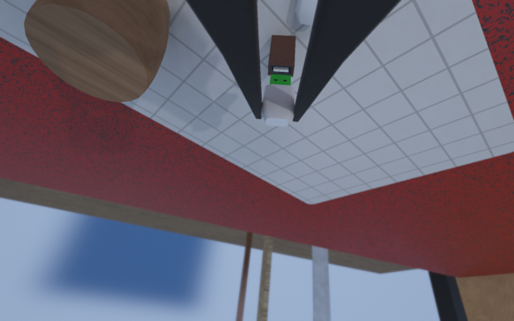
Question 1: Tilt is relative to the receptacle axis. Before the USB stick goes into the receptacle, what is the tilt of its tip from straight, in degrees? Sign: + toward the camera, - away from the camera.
-5°
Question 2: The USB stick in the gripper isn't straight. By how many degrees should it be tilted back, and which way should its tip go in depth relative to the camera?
5°, tip toward the camera
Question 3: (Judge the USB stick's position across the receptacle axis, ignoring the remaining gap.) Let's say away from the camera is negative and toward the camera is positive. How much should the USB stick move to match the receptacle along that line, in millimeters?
-5.2 mm
